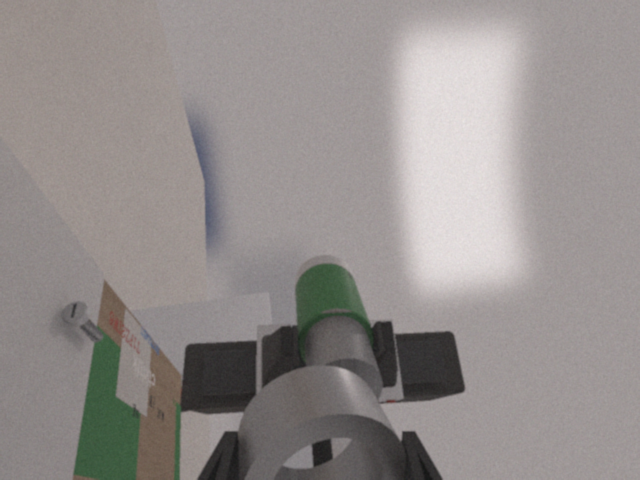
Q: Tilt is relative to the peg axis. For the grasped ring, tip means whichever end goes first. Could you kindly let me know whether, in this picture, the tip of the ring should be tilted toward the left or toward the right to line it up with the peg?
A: The tip should be tilted toward the right.
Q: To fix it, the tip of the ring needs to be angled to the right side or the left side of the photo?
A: It needs to be angled to the right side.
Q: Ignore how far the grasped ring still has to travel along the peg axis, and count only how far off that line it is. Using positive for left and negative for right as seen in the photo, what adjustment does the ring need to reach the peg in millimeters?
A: -12 mm
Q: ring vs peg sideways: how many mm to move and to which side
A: 12 mm, right
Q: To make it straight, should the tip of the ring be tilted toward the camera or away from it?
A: The tip should be tilted 3° toward the camera.
